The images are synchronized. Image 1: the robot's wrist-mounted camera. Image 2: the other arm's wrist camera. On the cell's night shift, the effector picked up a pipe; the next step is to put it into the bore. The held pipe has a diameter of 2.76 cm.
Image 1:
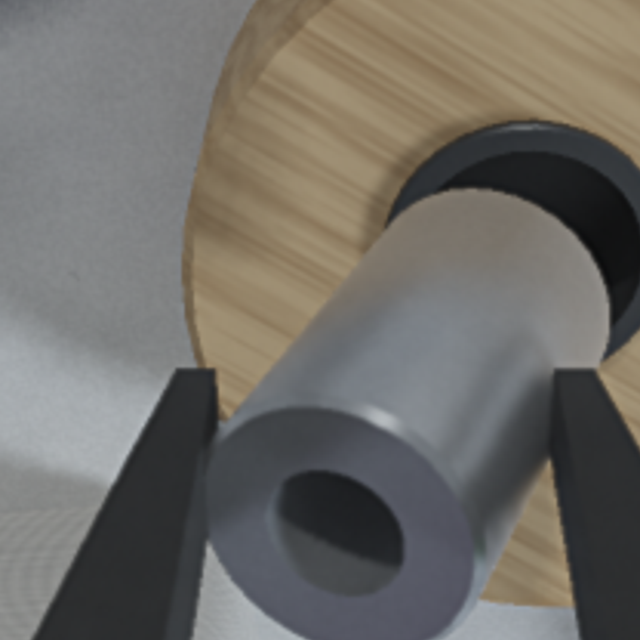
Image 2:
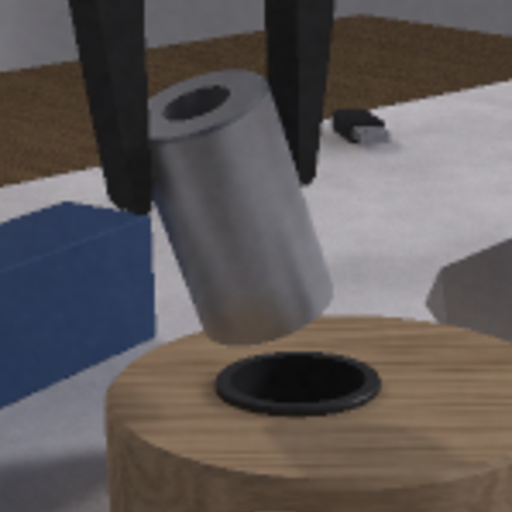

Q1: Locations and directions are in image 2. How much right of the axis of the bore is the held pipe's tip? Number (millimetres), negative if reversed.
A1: -6
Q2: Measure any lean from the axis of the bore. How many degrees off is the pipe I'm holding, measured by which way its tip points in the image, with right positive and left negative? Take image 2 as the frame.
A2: 16.3°
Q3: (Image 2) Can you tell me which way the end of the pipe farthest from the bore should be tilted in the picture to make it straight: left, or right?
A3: Right
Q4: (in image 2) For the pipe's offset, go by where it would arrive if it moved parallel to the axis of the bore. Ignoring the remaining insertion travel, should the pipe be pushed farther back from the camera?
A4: Yes.
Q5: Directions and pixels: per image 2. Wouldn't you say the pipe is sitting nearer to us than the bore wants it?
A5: Yes
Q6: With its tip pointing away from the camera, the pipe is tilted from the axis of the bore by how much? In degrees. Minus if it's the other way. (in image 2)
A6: +11.9
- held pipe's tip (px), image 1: [486, 305]
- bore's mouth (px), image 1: [525, 260]
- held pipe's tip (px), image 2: [267, 306]
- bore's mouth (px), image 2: [297, 378]
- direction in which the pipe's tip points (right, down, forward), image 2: [0.30, 0.76, 0.57]
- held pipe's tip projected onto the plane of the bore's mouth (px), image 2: [268, 380]
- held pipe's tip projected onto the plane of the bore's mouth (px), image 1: [479, 242]
